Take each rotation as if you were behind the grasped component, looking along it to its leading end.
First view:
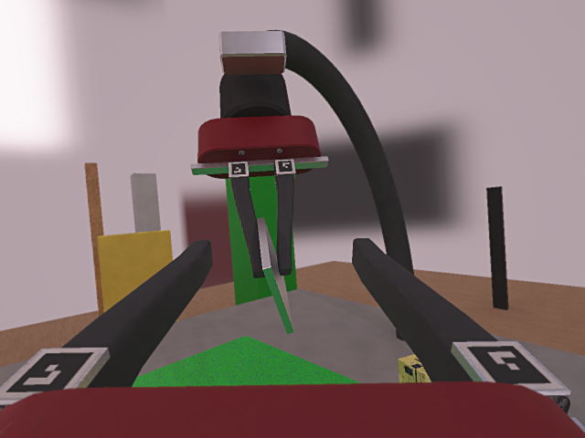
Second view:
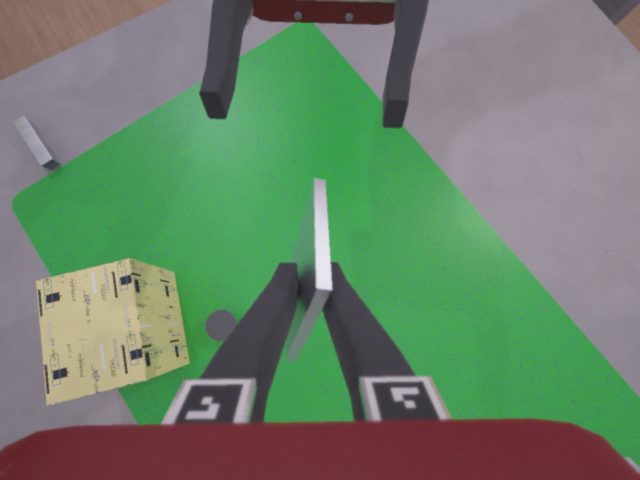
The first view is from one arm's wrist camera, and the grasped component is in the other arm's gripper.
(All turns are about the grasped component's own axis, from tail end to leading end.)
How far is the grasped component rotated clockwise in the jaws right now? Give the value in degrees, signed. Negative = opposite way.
13

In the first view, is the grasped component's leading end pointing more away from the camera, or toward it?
toward

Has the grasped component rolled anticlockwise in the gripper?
no

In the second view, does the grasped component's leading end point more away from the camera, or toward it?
away
